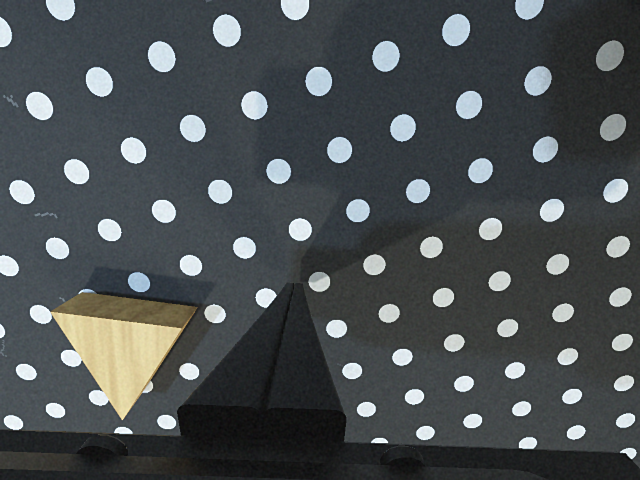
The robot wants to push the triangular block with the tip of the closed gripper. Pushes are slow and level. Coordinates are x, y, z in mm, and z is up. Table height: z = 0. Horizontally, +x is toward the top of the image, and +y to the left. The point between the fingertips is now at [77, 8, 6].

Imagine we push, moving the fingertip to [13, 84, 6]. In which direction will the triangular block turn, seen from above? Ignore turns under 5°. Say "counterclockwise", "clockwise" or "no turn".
no turn
